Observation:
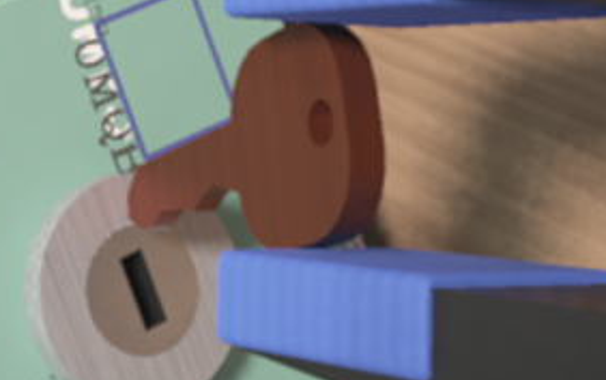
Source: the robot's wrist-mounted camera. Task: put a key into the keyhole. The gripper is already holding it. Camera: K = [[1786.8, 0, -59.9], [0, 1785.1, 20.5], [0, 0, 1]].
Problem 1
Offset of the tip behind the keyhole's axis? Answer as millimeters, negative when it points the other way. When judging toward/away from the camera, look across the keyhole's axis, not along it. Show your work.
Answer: Tip at (138, 208), keyhole at (143, 289)
Gap along the axis ≈ 0.4 mm
Pushed straight in, it lands at (135, 208)
Its miss has a component of 3.5 px toward the viewer
Scale that way ≈ 8.4 px/mm
Offset = 3.5 / 8.4 = 0.4 mm
=> -0.4
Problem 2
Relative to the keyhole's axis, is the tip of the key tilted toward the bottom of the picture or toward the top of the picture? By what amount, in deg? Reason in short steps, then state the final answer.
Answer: Tip at (138, 208)
30 mm back along its center line: (285, 145)
If it were straight, that would be at (317, 195)
The difference has a component of 50.0 px toward the top of the picture
At about 11.5 px/mm, that's 50.0 / 11.5 = 4.3 mm
Its rear end leans asin(4.3 / 30) = 8° that way, so its tip points toward the bottom of the picture
=> down, 8°
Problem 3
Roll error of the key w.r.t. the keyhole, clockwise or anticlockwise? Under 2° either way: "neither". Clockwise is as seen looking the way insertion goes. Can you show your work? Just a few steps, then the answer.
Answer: Across its tip, its midline runs from (137, 197) to (139, 218)
Matched to the keyhole, that would run from (133, 197) to (142, 218)
So it's rolled about 22° clockwise
=> clockwise
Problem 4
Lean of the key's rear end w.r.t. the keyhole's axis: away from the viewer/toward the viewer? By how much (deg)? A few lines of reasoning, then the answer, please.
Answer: Tip at (138, 208)
30 mm back along its center line: (285, 145)
If it were straight, that would be at (317, 195)
The difference has a component of 26.3 px toward the viewer
At about 9.42 px/mm, that's 26.3 / 9.42 = 2.8 mm
Its rear end leans asin(2.8 / 30) = 5° that way, so its tip points away from the viewer
=> toward, 5°
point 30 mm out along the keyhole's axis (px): (323, 291)
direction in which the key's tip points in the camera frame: [-0.33, 0.28, 0.90]
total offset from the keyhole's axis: 8.3 mm
